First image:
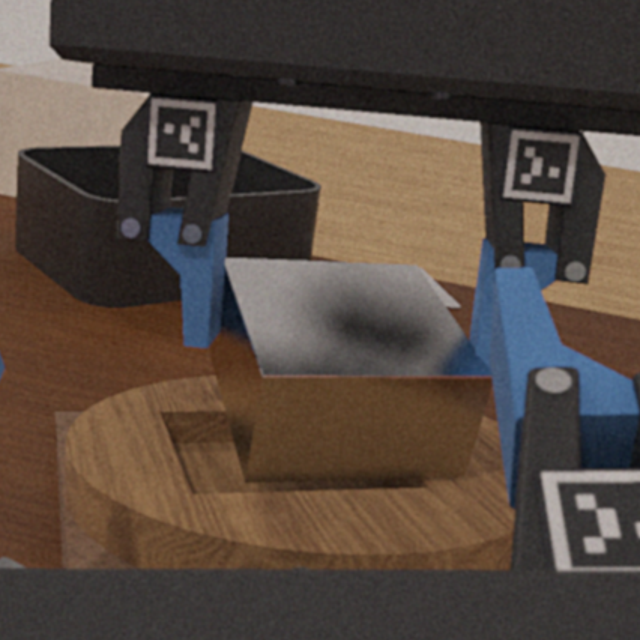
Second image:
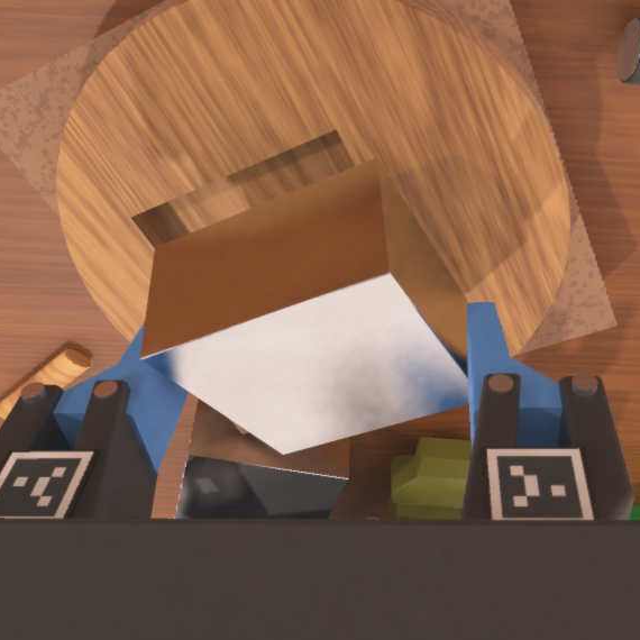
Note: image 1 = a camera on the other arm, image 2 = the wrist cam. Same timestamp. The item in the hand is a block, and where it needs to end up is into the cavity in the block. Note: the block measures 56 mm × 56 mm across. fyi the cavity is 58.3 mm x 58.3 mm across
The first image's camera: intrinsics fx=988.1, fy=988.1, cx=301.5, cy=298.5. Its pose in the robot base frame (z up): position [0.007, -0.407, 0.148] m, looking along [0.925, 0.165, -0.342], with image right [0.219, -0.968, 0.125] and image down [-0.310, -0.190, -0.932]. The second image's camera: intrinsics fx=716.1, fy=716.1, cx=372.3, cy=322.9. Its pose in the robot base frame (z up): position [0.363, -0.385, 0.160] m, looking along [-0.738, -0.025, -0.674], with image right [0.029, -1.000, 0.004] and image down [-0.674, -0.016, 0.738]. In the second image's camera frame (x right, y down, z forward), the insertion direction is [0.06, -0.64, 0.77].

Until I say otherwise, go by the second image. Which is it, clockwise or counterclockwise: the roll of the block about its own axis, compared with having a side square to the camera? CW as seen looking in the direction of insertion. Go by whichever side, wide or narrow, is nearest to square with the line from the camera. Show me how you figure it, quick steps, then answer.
Across its leading end, its midline runs from (226, 308) to (427, 236)
Square to the camera, that would run from (206, 278) to (435, 271)
So it's rolled about 27° counterclockwise
Answer: Counterclockwise
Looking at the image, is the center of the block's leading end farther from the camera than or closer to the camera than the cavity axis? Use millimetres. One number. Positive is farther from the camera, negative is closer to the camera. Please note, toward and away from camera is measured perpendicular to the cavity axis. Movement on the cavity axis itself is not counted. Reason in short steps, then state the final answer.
The second image: leading end at (322, 274), cavity at (288, 268)
The first image: leading end at (329, 411), cavity at (284, 446)
Let g be the gap along the axis, d the offset away from the second image's camera, and s the offset to the right in the second image
s ≈ 8.7 mm
In the second image it looks -0.7 mm out along the axis: 0.6 g + 0.8 d - 0.03 s = -0.7
In the first image it looks 10.2 mm out along the axis: 0.94 g - 0.32 d - 0.14 s = 10.2
Solving: g = 9.5 mm, d = -7.7 mm
Answer: -7.7
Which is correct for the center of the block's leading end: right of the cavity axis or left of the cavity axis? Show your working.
Leading end at (322, 274), cavity at (288, 268)
Gap along the axis ≈ 9.5 mm
Pushed straight in, it lands at (326, 252)
Its miss has a component of 33.8 px right
Scale that way ≈ 3.9 px/mm
Offset = 33.8 / 3.9 = 8.7 mm
Answer: Right
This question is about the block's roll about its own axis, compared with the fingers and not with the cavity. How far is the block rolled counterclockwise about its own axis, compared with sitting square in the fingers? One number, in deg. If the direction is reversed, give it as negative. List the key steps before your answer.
Across its leading end, its midline runs from (226, 308) to (427, 236)
Square in the fingers, that would run from (209, 287) to (435, 261)
So it's rolled about 20° counterclockwise
Answer: 20
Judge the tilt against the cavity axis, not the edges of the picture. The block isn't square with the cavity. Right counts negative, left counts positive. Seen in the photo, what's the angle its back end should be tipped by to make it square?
11°
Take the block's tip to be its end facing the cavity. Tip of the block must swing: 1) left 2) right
2
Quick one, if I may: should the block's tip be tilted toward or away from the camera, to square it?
Away
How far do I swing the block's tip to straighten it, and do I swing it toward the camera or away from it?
14°, away from the camera
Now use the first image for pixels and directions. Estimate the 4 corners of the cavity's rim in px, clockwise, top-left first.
(159, 411), (354, 410), (429, 487), (192, 494)
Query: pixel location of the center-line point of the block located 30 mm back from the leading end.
(349, 314)
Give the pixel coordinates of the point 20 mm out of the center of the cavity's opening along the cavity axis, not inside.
(290, 373)
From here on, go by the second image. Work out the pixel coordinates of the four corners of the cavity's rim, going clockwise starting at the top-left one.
(130, 217), (336, 129), (434, 315), (251, 373)
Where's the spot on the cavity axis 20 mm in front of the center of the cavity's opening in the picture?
(275, 316)
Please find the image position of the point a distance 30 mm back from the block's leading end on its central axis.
(325, 380)
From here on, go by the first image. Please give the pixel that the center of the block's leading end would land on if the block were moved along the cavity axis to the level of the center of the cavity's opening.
(325, 445)
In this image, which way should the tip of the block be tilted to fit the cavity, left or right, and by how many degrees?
Right, 5 degrees
